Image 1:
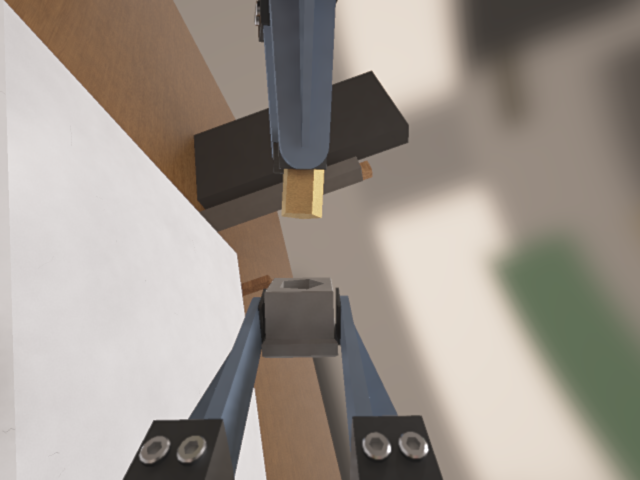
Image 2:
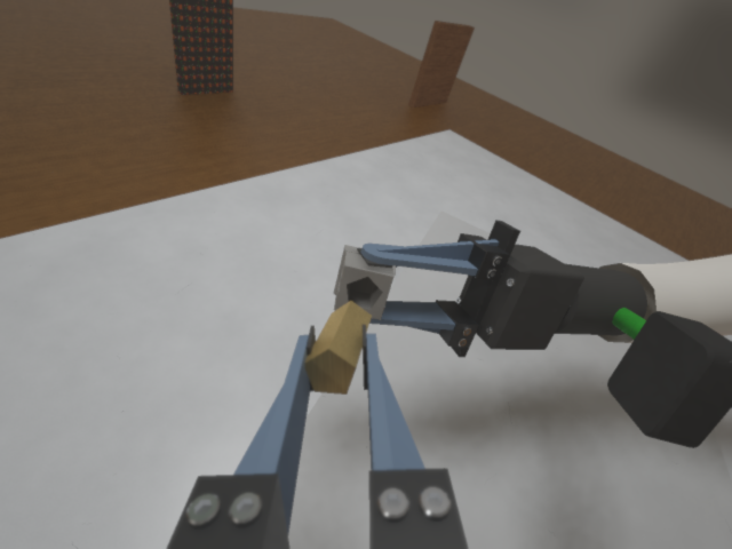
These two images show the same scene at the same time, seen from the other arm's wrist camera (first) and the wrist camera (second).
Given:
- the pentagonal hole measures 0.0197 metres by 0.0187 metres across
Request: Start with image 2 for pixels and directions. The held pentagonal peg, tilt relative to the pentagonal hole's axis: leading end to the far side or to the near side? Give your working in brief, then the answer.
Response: Leading end at [351, 320]
30 mm back along its center line: [337, 355]
If it were straight, that would be at [348, 362]
The difference has a component of 6.2 px to the near side
At about 2.19 px/mm, that's 6.2 / 2.19 = 2.8 mm
Its rear end leans asin(2.8 / 30) = 5° that way, so its leading end points to the far side
=> far side
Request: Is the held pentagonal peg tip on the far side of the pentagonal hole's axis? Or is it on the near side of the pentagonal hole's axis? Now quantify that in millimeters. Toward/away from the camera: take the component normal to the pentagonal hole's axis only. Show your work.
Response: Image 2: leading end at [351, 320], pentagonal hole at [363, 293]
Image 1: leading end at [300, 216], pentagonal hole at [300, 283]
Let g be the gap along the axis, d the offset away from image 2's camera, and s the offset to the right in image 2
s ≈ -5.3 mm
In image 2 it looks 12.1 mm out along the axis: 0.46 g + 0.89 d + 0.03 s = 12.1
In image 1 it looks 29.8 mm out along the axis: 0.97 g - 0.03 d - 0.22 s = 29.8
Solving: g = 29.5 mm, d = -1.5 mm
=> 1.5 mm to the near side
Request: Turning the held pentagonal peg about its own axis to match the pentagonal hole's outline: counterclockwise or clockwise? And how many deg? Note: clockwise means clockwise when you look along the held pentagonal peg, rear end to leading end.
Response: 15° clockwise
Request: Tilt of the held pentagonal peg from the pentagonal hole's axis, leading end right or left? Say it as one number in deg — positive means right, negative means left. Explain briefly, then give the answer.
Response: Leading end at [351, 320]
30 mm back along its center line: [337, 355]
If it were straight, that would be at [348, 362]
The difference has a component of 11.7 px left
At about 2.69 px/mm, that's 11.7 / 2.69 = 4.3 mm
Its rear end leans asin(4.3 / 30) = 8° that way, so its leading end points right
=> 8
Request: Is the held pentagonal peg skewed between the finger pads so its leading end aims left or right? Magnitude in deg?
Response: 9° right
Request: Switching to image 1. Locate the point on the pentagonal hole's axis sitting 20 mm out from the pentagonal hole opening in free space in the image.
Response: [299, 238]
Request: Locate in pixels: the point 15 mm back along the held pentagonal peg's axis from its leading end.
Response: [302, 183]
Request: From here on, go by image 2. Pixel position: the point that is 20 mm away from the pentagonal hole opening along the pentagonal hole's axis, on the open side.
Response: [363, 312]
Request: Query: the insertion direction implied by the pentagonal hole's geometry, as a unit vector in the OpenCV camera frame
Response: [0.00, -0.41, 0.91]
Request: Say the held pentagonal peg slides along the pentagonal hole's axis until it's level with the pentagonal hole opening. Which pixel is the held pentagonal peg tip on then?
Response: [353, 291]
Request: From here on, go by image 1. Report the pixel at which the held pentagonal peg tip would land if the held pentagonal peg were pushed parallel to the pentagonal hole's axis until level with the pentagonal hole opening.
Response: [302, 281]
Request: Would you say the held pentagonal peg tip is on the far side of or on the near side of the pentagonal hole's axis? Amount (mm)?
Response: 5.4 mm to the far side
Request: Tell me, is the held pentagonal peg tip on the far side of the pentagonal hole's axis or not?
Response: yes
